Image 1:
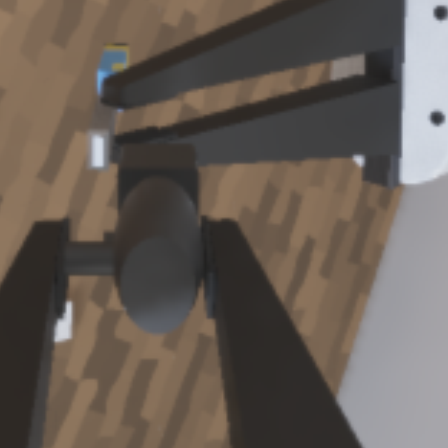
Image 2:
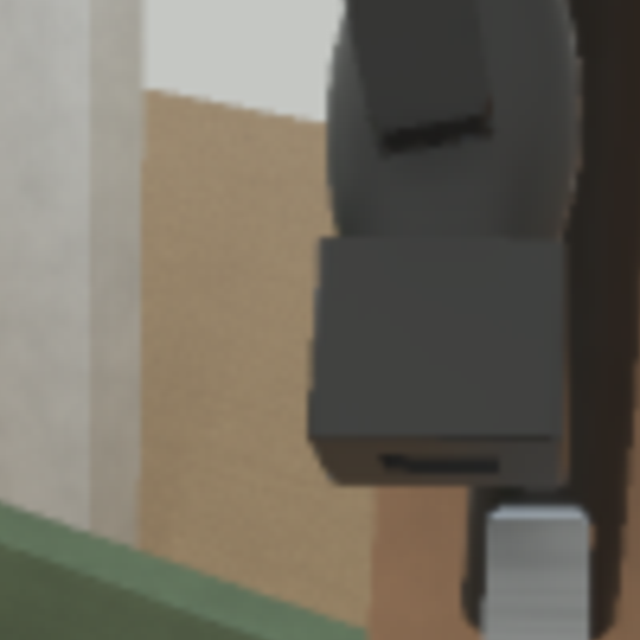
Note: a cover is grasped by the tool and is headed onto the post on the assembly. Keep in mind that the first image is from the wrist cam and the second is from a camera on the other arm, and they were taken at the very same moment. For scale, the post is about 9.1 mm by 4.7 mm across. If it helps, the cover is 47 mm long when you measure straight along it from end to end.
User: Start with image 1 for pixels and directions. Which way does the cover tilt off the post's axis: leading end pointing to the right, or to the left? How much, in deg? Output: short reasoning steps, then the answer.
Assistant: Leading end at (158, 188)
30 mm back along its center line: (157, 243)
If it were straight, that would be at (160, 241)
The difference has a component of 2.4 px to the left
At about 5.37 px/mm, that's 2.4 / 5.37 = 0.4 mm
Its back end leans asin(0.4 / 30) = 1° that way, so its leading end points to the right
Answer: 1° right

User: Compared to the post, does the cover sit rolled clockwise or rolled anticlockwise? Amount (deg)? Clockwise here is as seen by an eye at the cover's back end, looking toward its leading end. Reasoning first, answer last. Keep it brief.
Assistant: Across its leading end, its midline runs from (121, 188) to (195, 188)
Matched to the post, that would run from (121, 187) to (195, 189)
So it's rolled about 1° anticlockwise
Answer: 1° anticlockwise

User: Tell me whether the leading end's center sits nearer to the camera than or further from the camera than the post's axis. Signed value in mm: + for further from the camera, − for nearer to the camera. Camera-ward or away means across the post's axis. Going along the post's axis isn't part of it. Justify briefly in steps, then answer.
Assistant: Image 1: leading end at (158, 188), post at (98, 151)
Image 2: leading end at (440, 464), post at (540, 511)
Let g be the gap along the axis, d the offset away from image 1's camera, and s the offset to the right in image 1
s ≈ 13.8 mm
In image 1 it looks 5.4 mm out along the axis: 0.29 g + 0.95 d - 0.13 s = 5.4
In image 2 it looks 3.6 mm out along the axis: 0.98 g - 0.02 d + 0.21 s = 3.6
Solving: g = 0.9 mm, d = 7.3 mm
Answer: 7.3

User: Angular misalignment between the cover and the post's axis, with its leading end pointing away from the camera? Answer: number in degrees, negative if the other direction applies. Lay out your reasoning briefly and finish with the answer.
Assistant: If it were straight, the cover would be seen about 19° from end-on
It's seen about 20° from end-on
Its back end leans 20 - 19 = 1° further from the camera, so its leading end points nearer to the camera
Answer: -1
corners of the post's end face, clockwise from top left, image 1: (93, 137), (103, 137), (103, 166), (92, 166)
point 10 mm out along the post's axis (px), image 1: (95, 165)
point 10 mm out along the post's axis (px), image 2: (543, 404)
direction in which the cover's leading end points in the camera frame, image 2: [-0.02, 0.94, -0.33]
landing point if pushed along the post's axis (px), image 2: (440, 475)
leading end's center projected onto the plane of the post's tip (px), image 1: (158, 187)

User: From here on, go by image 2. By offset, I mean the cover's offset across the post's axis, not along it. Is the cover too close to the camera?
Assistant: Yes.

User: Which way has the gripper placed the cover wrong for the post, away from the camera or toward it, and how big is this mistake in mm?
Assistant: Toward the camera, 12.8 mm.
